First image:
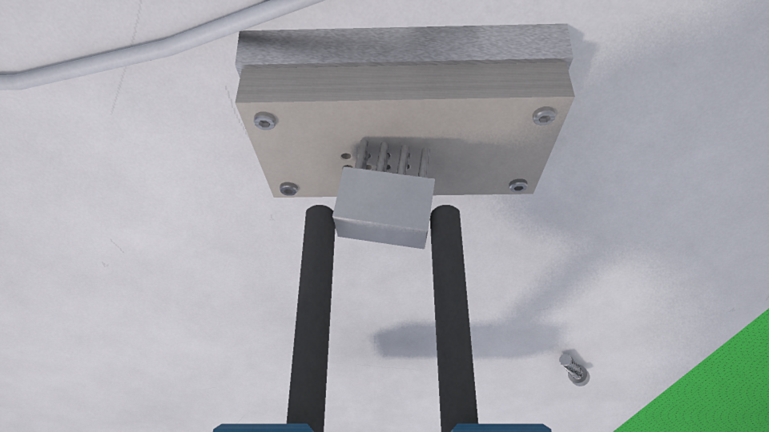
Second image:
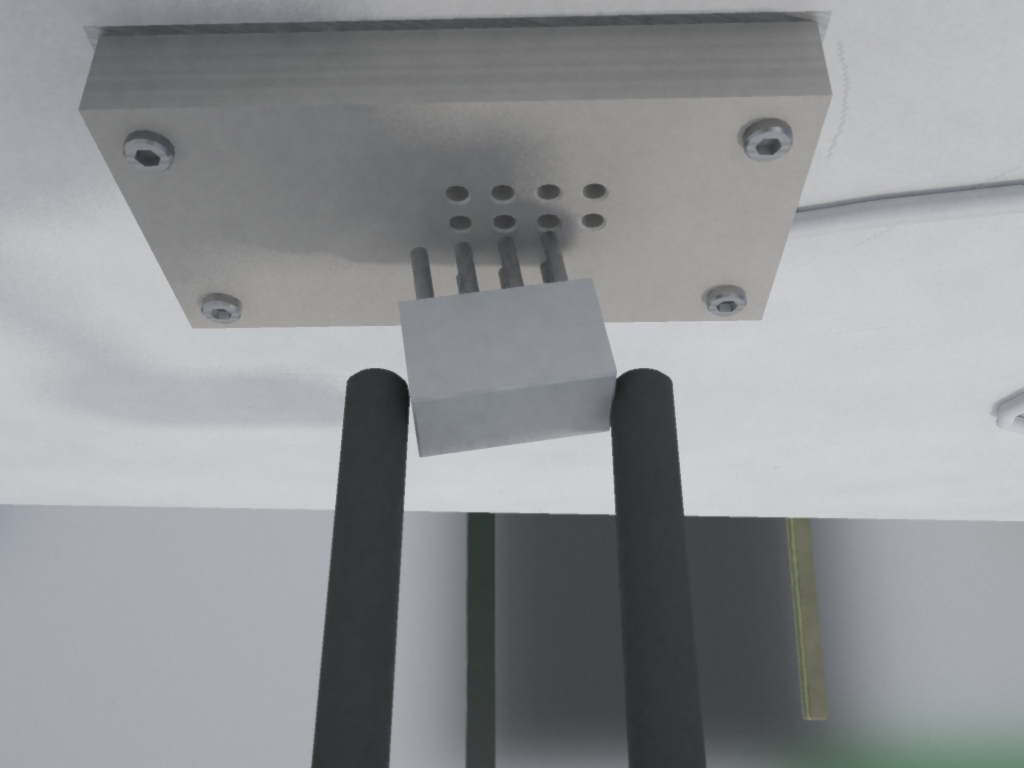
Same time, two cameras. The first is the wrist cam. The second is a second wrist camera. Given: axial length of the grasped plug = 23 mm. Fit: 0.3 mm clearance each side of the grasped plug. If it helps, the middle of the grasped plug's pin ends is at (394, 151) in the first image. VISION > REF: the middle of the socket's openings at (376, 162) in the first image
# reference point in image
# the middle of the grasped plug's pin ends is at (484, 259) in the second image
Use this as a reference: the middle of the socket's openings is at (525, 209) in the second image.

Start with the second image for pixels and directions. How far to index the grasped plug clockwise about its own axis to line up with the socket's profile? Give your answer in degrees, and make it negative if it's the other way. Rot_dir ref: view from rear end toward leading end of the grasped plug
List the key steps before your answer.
Across its leading end, its midline runs from (414, 268) to (554, 251)
Matched to the socket, that would run from (414, 269) to (554, 249)
So it's rolled about 2° clockwise
=> -2
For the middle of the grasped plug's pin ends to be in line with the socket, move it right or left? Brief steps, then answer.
Leading end at (484, 259), socket at (525, 209)
Gap along the axis ≈ 1.8 mm
Pushed straight in, it lands at (485, 247)
Its miss has a component of 40.8 px left
Scale that way ≈ 8.61 px/mm
Offset = 40.8 / 8.61 = 4.7 mm
=> Right
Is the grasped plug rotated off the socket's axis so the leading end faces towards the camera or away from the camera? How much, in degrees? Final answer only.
5 degrees away
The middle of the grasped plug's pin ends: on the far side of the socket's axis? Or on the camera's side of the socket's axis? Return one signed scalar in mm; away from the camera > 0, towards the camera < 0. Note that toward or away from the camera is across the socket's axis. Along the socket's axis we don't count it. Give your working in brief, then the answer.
The second image: leading end at (484, 259), socket at (525, 209)
The first image: leading end at (394, 151), socket at (376, 162)
Let g be the gap along the axis, d the offset away from the second image's camera, and s the offset to the right in the second image
s ≈ -4.7 mm
In the second image it looks 5.8 mm out along the axis: 0.77 g + 0.64 d + 0.02 s = 5.8
In the first image it looks -2.8 mm out along the axis: 0.81 g - 0.59 d + 0.01 s = -2.8
Solving: g = 1.8 mm, d = 7.1 mm
=> 7.1
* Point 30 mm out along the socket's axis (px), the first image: (374, 266)
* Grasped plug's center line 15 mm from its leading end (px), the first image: (385, 204)
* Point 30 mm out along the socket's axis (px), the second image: (527, 445)
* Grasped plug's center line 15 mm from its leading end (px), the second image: (504, 360)
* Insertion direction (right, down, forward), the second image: [0.00, -0.86, 0.50]
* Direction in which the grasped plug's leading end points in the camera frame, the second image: [-0.16, -0.81, 0.57]
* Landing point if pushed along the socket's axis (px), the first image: (394, 145)
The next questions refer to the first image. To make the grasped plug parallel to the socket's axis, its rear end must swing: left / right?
Right
